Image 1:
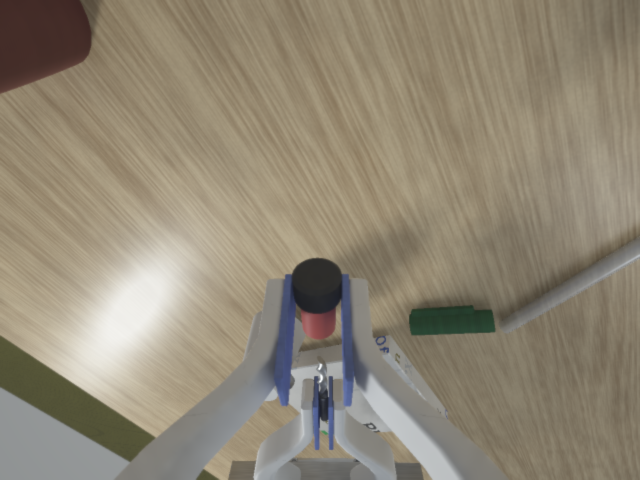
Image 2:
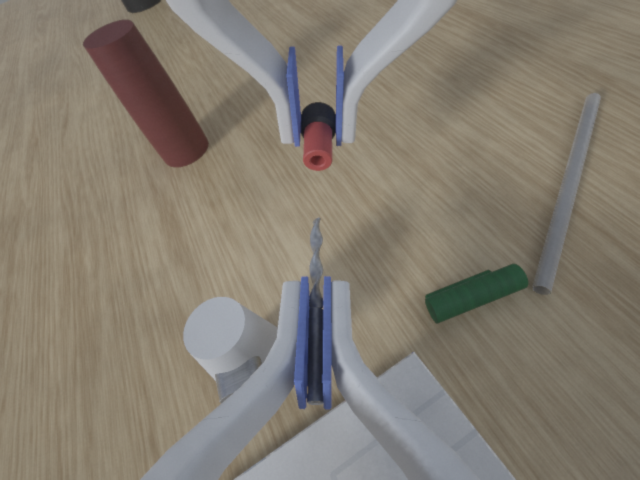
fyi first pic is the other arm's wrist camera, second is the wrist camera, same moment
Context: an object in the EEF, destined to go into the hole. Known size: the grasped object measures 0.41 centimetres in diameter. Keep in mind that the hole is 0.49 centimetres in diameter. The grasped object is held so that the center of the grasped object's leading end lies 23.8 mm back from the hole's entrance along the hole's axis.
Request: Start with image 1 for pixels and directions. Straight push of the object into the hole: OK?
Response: Not yet. Shift the object 1 mm nearer to the camera. Then guide it straight in.
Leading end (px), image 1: [320, 360]
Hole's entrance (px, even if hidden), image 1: [319, 325]
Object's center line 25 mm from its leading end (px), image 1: [322, 390]
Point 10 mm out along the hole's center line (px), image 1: [319, 342]
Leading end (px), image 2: [316, 220]
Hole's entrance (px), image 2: [317, 161]
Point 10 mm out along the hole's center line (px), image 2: [317, 183]
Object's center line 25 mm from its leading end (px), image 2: [316, 295]
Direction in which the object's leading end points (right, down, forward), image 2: [0.00, -0.86, 0.52]
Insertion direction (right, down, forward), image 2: [0.01, -0.85, 0.52]
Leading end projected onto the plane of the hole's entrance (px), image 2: [317, 164]
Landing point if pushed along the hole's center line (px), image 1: [319, 321]
